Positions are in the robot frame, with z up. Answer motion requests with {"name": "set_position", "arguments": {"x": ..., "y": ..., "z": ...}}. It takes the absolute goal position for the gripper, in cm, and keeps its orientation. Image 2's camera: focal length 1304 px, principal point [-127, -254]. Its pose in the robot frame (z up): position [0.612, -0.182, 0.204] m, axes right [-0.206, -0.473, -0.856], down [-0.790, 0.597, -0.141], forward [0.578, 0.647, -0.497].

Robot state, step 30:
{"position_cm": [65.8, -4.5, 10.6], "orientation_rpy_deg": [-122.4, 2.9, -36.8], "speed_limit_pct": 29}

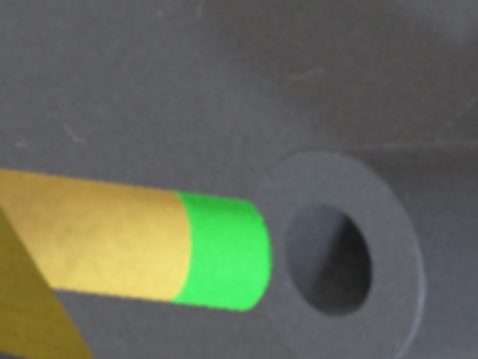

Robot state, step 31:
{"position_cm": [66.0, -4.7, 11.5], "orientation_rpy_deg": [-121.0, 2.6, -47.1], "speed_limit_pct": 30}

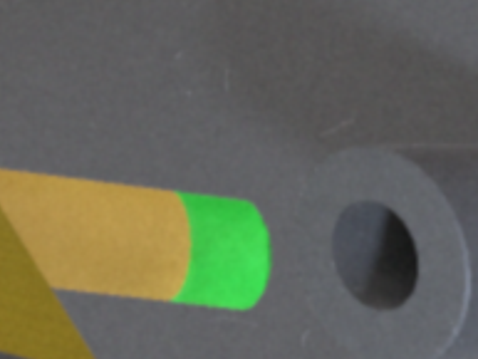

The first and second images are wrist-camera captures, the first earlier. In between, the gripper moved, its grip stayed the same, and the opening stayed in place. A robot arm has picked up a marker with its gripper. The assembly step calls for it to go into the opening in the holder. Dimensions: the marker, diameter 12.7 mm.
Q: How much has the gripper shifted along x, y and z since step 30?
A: [0.2, -0.2, 0.9]
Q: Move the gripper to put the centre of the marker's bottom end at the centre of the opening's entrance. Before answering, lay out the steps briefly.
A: Now at [66.0, -4.7, 11.5]
Move by [-0.2, -0.2, -2.0]
x: 66.0 - 0.2 = 65.8
y: -4.7 - 0.2 = -4.9
z: 11.5 - 2.0 = 9.5
Final answer: {"name": "set_position", "arguments": {"x": 65.8, "y": -4.9, "z": 9.5}}
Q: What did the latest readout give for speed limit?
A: 30%
